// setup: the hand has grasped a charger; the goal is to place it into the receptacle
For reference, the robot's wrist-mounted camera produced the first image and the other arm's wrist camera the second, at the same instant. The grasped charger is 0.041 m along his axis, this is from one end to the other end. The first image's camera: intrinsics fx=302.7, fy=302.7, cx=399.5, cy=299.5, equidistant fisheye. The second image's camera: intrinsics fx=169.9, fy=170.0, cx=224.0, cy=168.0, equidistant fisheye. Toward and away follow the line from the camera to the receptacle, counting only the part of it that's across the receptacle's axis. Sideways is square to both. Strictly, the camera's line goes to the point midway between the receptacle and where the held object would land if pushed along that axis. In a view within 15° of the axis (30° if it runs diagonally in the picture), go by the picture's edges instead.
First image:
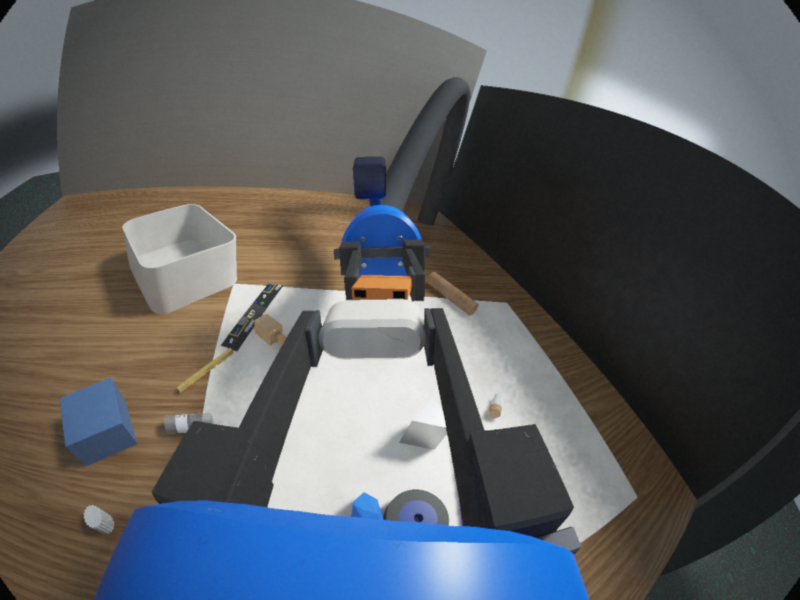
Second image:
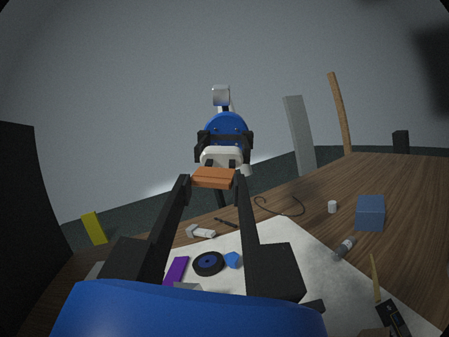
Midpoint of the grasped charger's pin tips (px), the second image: (219, 167)
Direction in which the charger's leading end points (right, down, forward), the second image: [-0.05, 0.38, -0.92]
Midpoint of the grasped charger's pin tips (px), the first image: (375, 302)
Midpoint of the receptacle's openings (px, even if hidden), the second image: (217, 171)
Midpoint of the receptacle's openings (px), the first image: (379, 294)
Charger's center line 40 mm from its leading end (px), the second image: (222, 153)
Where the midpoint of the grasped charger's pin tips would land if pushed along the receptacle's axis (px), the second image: (217, 171)
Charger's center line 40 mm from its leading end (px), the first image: (371, 342)
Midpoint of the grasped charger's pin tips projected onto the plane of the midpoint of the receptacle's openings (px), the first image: (379, 294)
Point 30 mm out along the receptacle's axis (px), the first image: (367, 317)

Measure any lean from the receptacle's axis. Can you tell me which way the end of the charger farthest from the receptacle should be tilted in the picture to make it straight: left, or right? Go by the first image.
Left

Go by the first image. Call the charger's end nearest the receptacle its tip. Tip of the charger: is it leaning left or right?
Left.
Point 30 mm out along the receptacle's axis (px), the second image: (224, 159)
